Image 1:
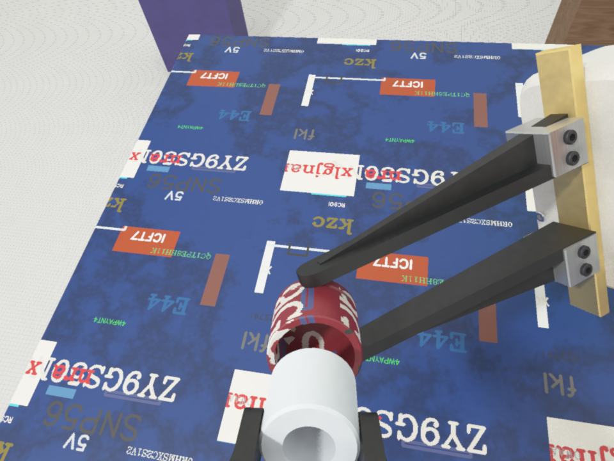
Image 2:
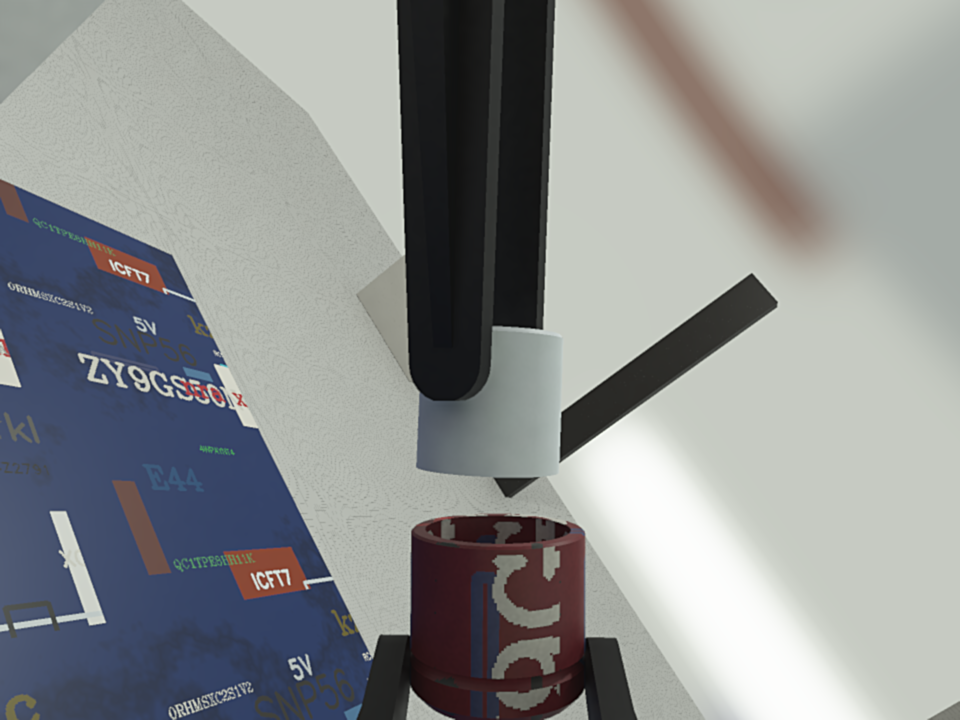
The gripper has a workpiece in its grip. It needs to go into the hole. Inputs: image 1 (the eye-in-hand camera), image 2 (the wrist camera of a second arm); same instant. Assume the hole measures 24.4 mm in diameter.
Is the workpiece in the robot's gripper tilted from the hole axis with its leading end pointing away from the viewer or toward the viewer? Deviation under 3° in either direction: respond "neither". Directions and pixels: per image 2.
neither
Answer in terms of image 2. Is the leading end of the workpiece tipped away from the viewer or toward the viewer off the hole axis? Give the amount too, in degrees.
1° toward
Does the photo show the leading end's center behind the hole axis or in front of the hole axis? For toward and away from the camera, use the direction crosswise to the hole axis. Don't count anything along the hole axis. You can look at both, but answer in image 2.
behind
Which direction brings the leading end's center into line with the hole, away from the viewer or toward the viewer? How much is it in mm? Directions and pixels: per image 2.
0.9 mm toward
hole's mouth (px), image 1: (314, 357)
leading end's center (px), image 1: (313, 384)
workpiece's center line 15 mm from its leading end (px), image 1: (310, 422)
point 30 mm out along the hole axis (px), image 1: (312, 433)
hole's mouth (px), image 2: (497, 528)
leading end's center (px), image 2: (487, 469)
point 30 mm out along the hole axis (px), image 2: (498, 349)
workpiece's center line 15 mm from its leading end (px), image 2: (490, 380)
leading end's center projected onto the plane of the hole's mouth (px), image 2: (487, 527)
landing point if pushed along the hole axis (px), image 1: (313, 363)
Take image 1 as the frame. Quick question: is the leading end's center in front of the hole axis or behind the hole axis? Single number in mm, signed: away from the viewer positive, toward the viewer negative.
2.0
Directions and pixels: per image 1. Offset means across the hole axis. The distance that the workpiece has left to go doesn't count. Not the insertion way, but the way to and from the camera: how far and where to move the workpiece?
2.0 mm closer to the camera
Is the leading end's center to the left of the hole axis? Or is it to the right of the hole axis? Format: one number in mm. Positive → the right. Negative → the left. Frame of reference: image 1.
-0.2
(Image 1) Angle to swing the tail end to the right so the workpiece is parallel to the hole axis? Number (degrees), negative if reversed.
1
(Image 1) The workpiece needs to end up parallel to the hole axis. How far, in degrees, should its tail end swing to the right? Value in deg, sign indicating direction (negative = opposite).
1
